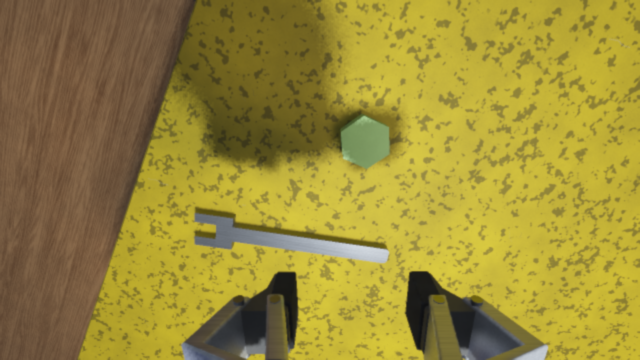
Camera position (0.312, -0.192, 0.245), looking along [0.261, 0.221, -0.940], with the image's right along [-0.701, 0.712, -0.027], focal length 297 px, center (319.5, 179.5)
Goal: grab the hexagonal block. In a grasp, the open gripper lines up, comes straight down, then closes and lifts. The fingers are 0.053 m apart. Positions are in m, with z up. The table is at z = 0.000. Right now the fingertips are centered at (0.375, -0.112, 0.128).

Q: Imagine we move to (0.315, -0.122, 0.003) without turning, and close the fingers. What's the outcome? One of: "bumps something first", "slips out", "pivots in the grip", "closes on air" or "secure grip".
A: bumps something first

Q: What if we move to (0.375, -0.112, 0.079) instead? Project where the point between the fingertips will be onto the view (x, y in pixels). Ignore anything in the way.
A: (346, 240)

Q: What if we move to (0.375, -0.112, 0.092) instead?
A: (348, 250)

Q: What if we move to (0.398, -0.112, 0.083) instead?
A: (321, 263)

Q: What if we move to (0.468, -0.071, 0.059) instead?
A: (297, 328)
